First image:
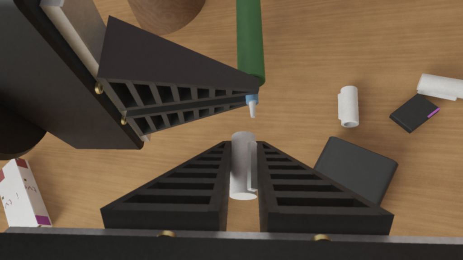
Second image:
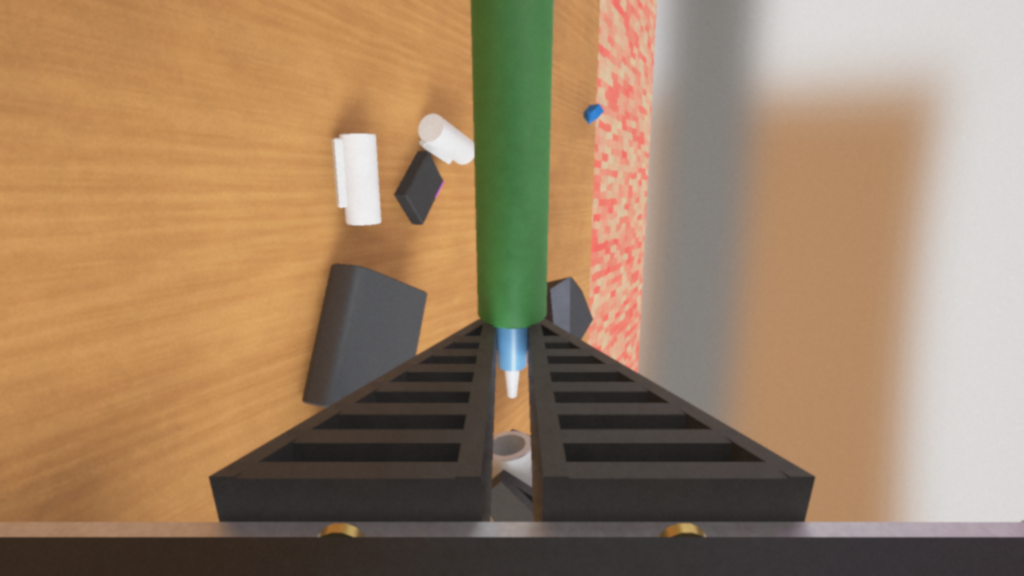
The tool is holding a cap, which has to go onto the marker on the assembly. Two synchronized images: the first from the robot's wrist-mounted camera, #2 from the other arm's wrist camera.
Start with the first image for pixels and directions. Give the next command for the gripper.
Swing the cap's rear end 9° further from the camera, pivoting on its leading end. Shift the cap 5 mm to the right. Then slide it straight on.
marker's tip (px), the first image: (252, 117)
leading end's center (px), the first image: (243, 136)
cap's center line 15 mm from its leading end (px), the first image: (243, 166)
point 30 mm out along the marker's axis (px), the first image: (255, 178)
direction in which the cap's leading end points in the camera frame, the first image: [0.03, -0.87, 0.48]
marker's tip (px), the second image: (511, 395)
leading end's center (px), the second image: (507, 444)
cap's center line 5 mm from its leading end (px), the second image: (510, 464)
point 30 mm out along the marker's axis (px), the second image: (511, 502)
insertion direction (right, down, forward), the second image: [0.00, -0.93, -0.37]
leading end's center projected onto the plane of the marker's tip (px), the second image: (507, 406)
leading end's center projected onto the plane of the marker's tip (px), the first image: (243, 117)
